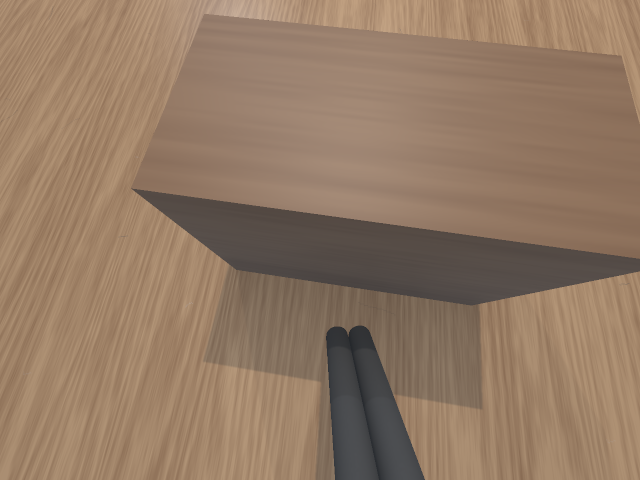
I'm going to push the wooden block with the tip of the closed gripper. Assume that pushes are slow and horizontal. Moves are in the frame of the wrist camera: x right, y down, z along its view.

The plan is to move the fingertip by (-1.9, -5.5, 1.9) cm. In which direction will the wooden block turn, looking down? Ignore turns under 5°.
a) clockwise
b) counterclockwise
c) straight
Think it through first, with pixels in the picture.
The push goes from (348, 337) to (303, 207).
In the picture, it goes mostly up.
The center of mass is at (370, 195). Projected to the push's height, it's at (361, 221).
The push's line passes left of the center of mass.
Pushing up, left of the center of mass, turns it clockwise.
Answer: a

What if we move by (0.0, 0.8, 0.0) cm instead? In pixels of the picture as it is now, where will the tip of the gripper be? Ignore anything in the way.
(348, 357)

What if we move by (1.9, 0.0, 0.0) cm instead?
(395, 337)
